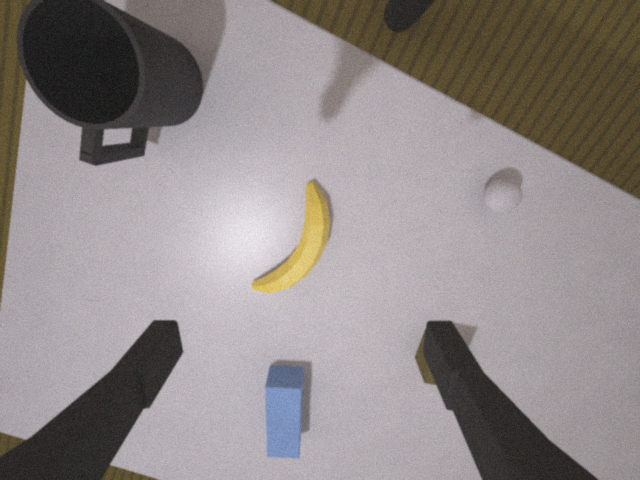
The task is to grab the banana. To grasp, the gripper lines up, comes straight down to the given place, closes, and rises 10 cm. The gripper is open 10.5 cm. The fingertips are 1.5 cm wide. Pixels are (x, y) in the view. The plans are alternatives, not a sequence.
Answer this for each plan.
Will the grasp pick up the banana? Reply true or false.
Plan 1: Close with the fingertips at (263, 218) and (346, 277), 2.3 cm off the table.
false
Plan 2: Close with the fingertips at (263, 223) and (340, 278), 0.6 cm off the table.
true
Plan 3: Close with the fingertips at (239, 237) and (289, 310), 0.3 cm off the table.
true
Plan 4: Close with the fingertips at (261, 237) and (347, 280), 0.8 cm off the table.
true
